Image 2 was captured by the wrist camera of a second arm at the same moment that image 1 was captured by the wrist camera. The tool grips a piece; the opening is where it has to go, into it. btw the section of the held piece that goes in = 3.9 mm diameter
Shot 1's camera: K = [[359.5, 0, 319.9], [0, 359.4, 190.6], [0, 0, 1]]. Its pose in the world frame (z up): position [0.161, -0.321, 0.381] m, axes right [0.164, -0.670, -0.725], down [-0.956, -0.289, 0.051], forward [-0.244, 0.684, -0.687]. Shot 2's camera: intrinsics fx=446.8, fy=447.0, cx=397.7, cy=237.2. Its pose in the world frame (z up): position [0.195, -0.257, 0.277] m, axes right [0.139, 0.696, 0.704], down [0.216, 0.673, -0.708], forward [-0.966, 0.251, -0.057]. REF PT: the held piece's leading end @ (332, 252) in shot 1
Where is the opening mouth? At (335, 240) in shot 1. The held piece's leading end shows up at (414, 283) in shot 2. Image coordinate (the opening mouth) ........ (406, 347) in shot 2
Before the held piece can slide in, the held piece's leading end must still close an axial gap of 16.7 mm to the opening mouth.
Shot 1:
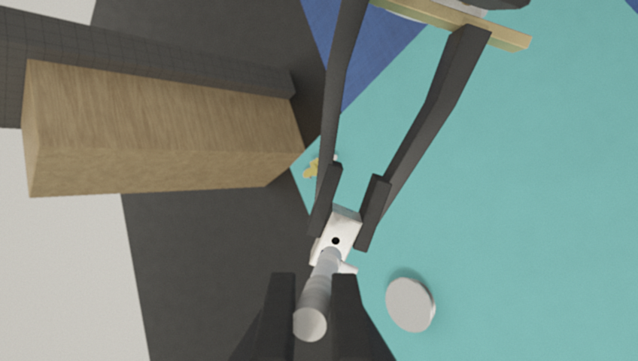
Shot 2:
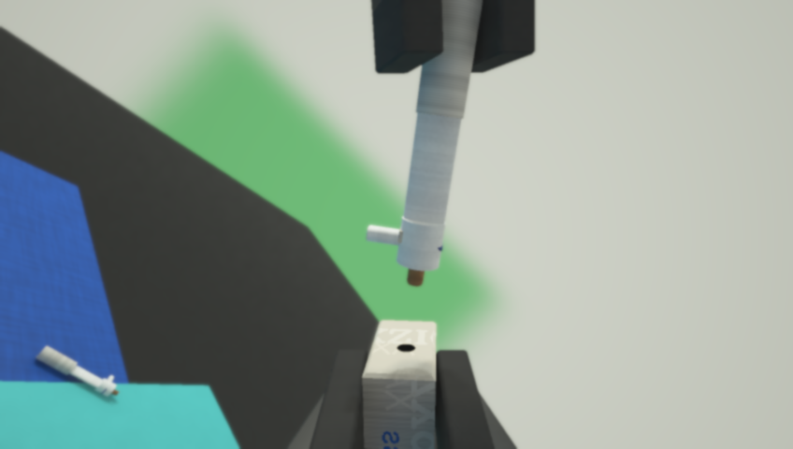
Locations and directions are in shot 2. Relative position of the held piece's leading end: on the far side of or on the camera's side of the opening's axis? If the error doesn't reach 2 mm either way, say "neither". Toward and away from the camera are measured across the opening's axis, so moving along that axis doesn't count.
neither
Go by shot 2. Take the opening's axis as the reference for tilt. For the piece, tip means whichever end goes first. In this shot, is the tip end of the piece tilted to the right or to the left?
It's tilted to the left.
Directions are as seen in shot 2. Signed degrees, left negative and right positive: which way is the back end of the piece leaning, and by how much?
+7°
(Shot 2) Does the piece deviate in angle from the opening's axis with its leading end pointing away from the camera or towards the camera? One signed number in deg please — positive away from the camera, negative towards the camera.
3
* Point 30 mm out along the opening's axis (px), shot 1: (336, 267)
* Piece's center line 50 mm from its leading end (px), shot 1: (315, 302)
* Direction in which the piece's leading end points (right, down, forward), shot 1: [0.14, -0.15, 0.98]
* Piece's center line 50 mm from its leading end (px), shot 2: (447, 61)
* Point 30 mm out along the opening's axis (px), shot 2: (406, 228)
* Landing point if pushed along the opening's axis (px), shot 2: (414, 348)
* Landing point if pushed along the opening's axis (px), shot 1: (332, 239)
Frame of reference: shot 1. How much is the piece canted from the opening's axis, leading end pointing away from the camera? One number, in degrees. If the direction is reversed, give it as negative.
5
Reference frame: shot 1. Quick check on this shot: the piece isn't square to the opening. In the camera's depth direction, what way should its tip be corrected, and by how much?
Toward the camera, 5°
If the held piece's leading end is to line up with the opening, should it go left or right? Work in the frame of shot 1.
Right
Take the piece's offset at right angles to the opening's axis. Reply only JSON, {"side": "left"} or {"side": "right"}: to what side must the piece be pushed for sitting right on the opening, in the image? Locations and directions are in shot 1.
{"side": "right"}
